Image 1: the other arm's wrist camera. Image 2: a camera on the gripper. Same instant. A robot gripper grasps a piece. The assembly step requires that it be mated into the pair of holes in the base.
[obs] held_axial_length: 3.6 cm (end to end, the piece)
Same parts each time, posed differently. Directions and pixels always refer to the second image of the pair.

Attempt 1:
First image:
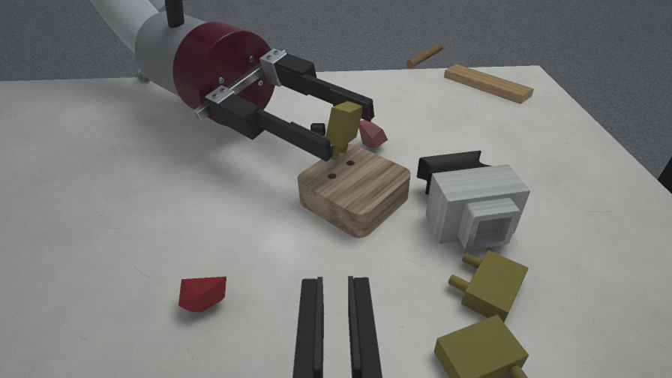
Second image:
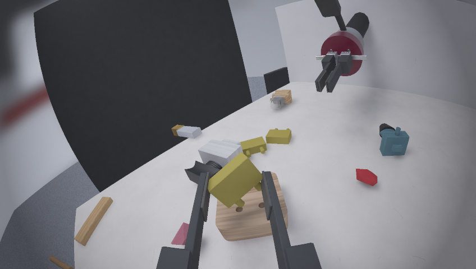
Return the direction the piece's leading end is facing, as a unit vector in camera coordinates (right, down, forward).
[0.57, 0.71, 0.41]

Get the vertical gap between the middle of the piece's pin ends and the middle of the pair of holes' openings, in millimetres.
14.7

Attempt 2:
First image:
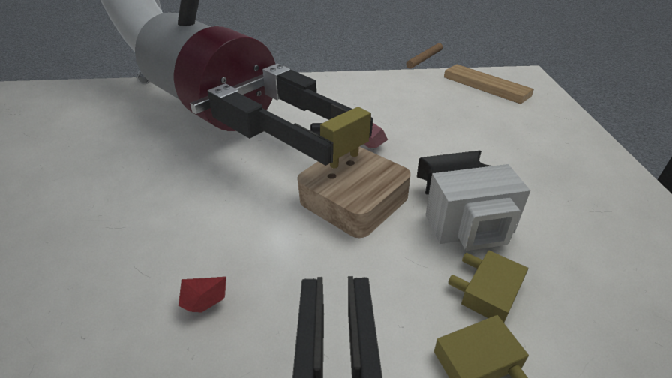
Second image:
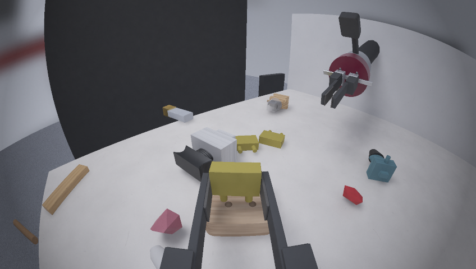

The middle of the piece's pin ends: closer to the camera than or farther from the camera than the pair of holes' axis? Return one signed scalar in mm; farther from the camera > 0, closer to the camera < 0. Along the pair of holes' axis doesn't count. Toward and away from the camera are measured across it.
-0.3

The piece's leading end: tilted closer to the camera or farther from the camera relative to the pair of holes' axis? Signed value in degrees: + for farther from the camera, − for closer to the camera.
-3

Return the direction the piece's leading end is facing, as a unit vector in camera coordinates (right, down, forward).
[0.01, 0.90, 0.44]

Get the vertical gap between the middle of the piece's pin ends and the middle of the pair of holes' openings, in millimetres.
6.1

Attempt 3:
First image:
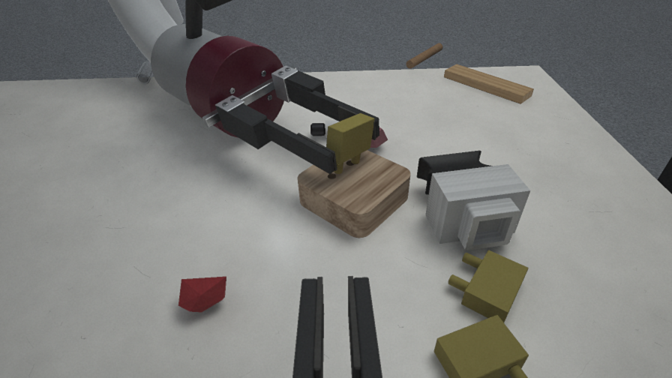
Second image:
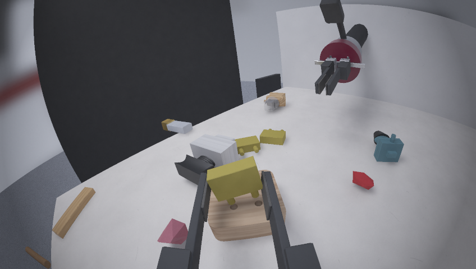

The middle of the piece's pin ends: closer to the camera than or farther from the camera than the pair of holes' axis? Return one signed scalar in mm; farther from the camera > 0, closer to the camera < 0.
4.3

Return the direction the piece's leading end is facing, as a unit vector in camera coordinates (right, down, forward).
[0.29, 0.85, 0.43]

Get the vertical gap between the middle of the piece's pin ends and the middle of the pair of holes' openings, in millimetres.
3.4

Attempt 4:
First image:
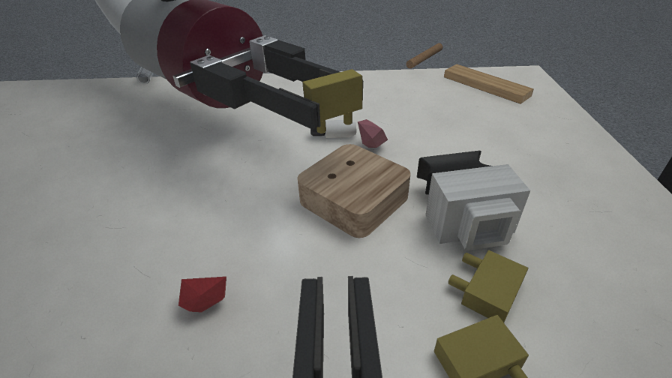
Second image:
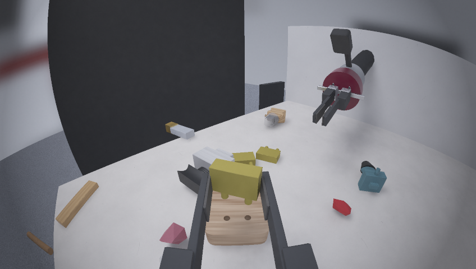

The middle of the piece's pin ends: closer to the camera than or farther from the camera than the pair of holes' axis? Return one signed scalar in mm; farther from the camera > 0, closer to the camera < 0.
-5.3

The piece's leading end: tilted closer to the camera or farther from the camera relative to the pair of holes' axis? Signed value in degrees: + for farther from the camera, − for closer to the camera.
1

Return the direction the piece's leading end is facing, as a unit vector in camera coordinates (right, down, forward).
[0.01, 0.89, 0.46]

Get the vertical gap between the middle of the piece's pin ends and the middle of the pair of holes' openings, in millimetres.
34.4
